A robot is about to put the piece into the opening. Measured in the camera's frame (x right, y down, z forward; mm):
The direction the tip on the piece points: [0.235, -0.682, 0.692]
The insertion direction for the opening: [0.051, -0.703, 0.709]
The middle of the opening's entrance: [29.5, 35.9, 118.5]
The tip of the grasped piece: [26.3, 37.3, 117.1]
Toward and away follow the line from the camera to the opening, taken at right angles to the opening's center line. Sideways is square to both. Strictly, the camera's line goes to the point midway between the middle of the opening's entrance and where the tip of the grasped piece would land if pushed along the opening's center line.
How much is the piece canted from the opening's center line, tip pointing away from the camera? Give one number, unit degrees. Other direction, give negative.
2.6
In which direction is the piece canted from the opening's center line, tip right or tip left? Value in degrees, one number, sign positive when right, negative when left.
10.4
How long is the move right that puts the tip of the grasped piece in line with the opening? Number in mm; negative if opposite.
3.1
